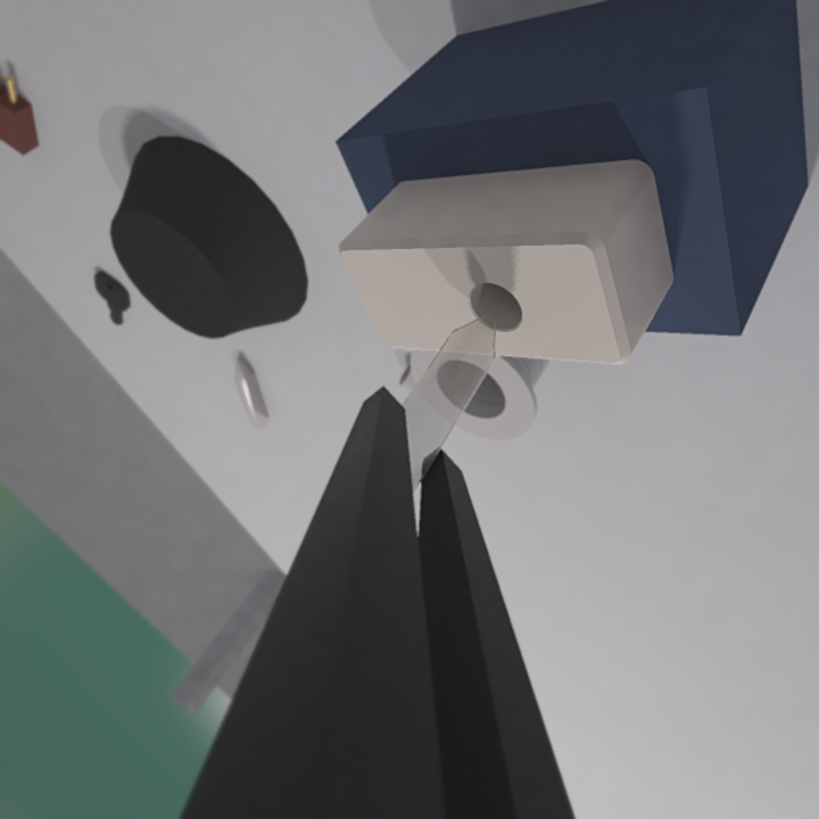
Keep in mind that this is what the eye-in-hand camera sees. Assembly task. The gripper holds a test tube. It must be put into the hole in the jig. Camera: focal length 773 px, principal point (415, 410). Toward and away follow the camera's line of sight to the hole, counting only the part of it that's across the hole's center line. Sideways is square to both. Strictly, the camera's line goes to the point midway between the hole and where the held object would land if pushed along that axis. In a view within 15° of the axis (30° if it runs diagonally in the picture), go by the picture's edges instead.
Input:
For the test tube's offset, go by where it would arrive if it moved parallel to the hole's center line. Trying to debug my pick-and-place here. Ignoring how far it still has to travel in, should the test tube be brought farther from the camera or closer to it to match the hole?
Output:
Closer
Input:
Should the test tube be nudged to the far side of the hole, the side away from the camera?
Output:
No
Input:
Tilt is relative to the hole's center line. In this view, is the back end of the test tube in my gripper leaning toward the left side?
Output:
No
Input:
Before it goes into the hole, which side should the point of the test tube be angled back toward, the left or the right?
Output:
It should be angled back toward the right.
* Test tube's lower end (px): (490, 318)
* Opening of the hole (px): (494, 307)
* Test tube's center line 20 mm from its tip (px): (442, 392)
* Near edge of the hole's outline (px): (506, 291)
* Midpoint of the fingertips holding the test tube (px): (413, 432)
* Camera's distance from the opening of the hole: 14.4 cm
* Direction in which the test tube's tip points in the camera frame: [0.46, -0.70, 0.55]
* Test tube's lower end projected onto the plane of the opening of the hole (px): (493, 314)
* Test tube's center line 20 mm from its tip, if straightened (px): (437, 390)
